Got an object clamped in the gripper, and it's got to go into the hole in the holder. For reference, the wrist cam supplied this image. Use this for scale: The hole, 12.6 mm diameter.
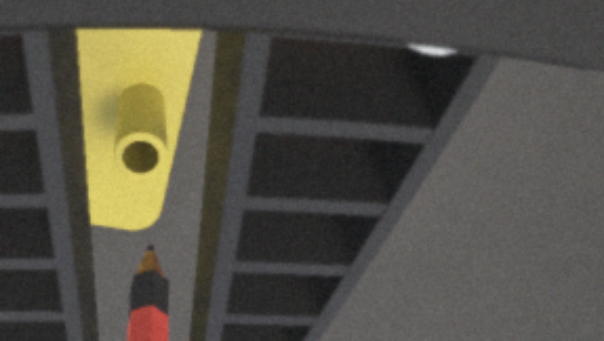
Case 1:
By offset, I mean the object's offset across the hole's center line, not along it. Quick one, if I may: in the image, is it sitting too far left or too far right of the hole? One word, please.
right

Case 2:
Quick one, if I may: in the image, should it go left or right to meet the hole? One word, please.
left

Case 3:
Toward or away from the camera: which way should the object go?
Away from the camera

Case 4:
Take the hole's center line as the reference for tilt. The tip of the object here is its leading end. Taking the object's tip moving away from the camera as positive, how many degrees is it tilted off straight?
-3°

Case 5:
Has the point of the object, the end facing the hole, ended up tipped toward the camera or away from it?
Toward the camera

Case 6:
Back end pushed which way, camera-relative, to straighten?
Toward the camera.
